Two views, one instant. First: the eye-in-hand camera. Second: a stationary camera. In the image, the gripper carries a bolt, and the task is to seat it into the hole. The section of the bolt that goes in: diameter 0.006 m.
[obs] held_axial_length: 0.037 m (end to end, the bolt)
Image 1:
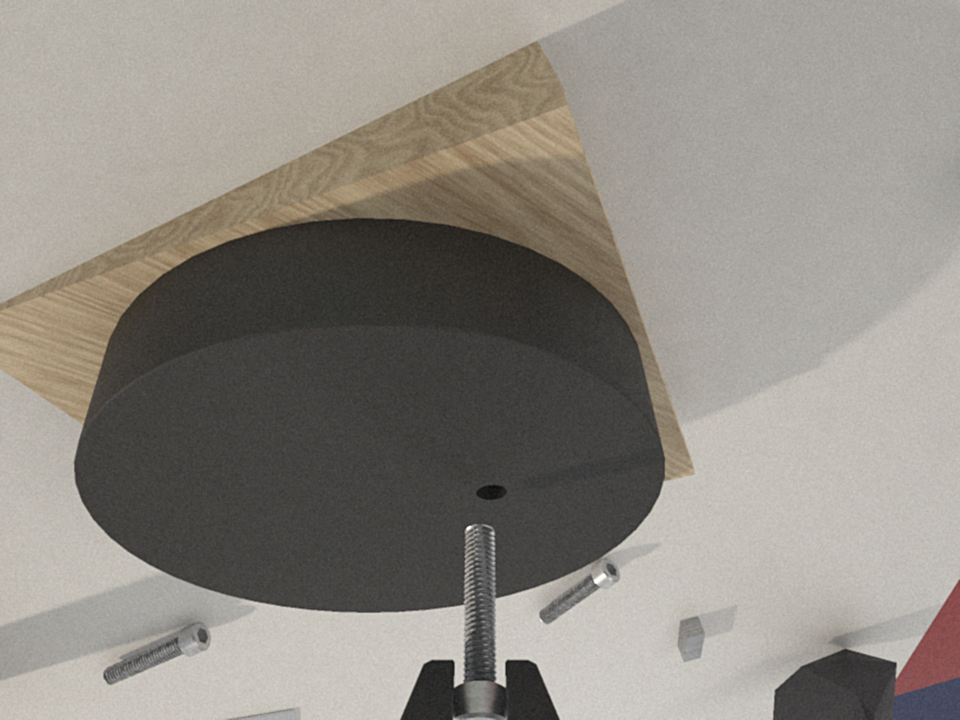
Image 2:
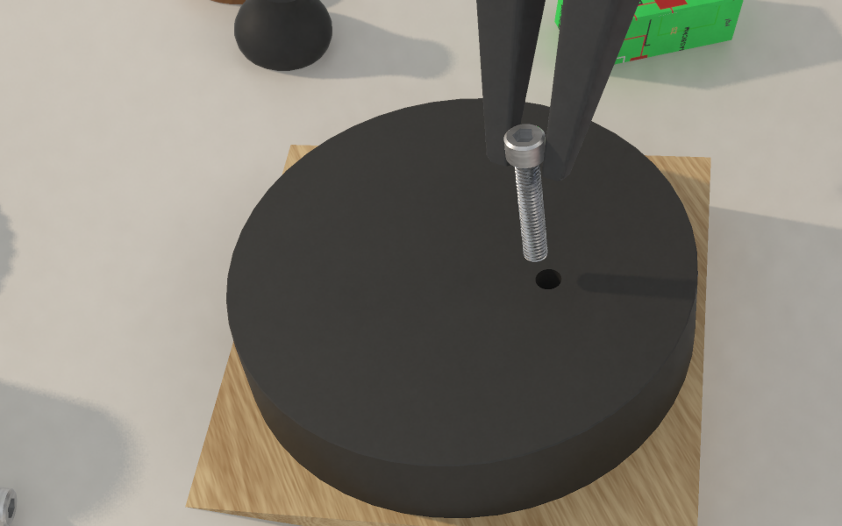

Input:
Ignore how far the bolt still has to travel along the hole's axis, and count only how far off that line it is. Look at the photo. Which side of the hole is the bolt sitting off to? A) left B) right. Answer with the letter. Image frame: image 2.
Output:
A
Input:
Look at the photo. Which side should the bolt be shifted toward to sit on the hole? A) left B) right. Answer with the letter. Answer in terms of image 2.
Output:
B
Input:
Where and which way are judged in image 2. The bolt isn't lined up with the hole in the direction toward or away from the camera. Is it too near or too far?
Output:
Too far
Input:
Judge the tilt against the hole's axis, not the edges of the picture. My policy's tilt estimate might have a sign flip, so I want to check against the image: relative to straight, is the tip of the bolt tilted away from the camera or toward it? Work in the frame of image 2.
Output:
The tip is tilted toward the camera.
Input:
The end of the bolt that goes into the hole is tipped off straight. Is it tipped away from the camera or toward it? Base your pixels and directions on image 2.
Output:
toward
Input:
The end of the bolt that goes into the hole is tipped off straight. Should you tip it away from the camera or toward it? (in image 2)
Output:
away
